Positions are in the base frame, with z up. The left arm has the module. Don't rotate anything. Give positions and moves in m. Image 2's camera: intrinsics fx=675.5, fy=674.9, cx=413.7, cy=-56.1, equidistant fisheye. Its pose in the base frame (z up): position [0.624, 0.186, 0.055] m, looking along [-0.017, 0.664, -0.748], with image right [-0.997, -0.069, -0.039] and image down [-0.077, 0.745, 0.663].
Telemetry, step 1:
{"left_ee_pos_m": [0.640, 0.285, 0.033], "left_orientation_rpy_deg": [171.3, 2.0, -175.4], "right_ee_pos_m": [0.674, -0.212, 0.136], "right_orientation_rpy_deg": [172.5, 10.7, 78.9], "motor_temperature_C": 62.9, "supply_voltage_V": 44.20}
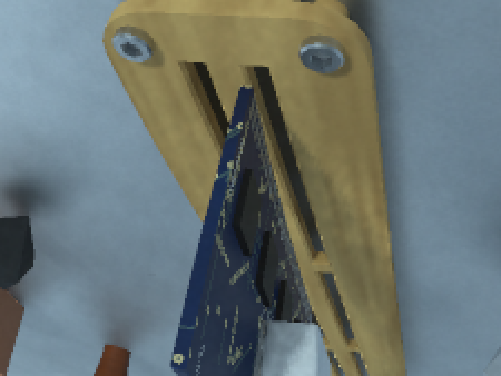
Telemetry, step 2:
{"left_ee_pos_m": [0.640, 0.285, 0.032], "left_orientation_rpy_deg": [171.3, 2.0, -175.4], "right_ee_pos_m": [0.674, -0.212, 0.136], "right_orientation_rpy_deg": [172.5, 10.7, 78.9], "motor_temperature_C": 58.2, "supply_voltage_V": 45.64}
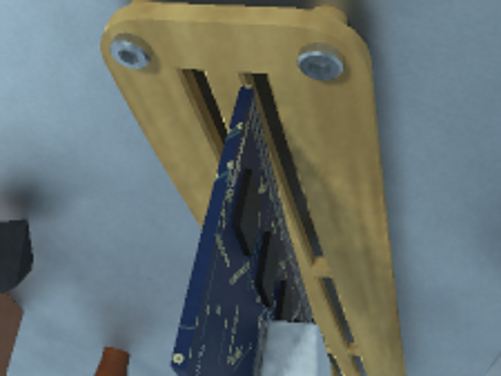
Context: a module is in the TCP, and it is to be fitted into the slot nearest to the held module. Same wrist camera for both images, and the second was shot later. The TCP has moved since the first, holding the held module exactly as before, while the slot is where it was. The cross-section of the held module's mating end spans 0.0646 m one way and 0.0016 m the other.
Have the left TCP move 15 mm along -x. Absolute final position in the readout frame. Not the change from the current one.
[0.625, 0.285, 0.032]
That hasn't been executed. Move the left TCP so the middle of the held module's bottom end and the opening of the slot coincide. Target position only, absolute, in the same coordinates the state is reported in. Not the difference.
[0.639, 0.284, 0.027]
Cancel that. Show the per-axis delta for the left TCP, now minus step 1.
[0.000, 0.000, -0.001]
